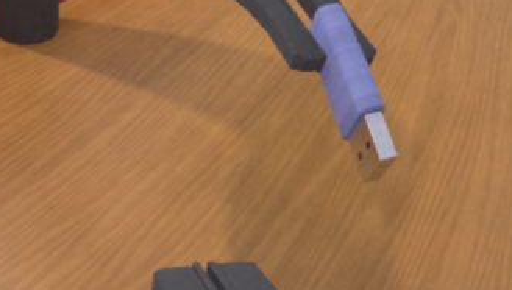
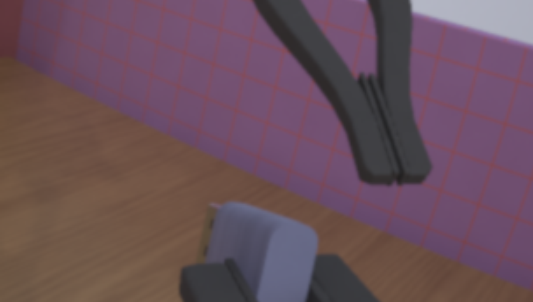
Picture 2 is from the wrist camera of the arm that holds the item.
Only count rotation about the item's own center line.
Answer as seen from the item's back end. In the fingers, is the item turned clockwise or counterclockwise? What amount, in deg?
Clockwise, 11°
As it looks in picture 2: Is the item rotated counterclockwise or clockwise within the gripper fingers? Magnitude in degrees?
Clockwise, 11°
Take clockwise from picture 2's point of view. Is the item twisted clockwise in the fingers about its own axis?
Yes
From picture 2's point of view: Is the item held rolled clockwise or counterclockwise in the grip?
Clockwise
